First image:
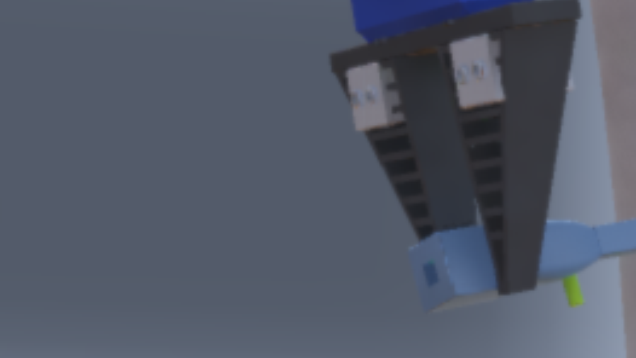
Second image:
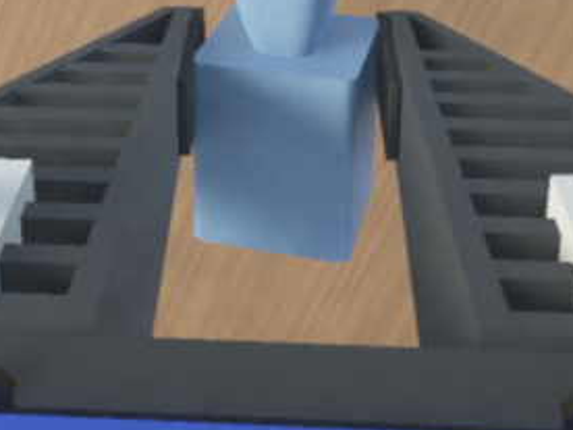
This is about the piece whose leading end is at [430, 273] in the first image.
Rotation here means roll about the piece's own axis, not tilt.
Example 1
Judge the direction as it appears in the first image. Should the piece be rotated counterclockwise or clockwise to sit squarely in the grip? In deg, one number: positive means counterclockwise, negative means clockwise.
-13
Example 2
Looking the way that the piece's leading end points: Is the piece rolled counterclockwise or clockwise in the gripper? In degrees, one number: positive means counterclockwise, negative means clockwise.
-13
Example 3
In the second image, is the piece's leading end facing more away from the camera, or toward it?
Away
